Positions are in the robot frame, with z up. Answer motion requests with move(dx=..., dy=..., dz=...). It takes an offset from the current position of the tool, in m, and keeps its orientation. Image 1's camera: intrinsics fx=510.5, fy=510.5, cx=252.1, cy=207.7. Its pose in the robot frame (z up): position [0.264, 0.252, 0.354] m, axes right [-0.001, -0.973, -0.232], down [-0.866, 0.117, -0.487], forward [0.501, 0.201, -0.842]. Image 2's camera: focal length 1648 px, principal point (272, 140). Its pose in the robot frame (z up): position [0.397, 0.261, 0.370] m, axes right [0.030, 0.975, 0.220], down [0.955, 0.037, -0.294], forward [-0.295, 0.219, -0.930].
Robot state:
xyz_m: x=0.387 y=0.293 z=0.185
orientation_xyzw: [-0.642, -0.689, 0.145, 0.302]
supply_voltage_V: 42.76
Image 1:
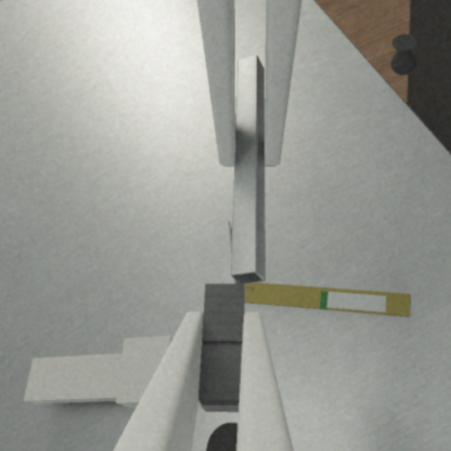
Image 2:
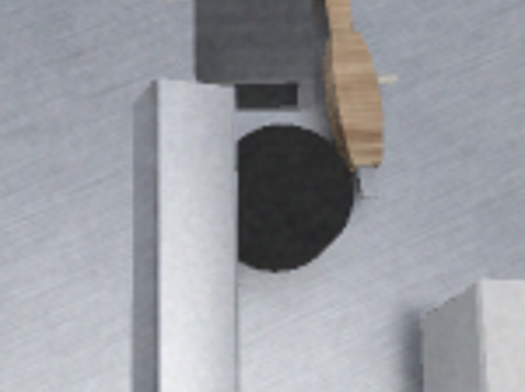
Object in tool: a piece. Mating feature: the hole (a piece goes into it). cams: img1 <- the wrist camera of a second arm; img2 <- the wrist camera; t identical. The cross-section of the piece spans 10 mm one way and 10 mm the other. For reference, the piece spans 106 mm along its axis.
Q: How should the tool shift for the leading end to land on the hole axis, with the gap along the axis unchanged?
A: move(dx=0.000, dy=0.010, dz=-0.005)

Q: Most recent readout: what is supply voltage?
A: 42.76 V
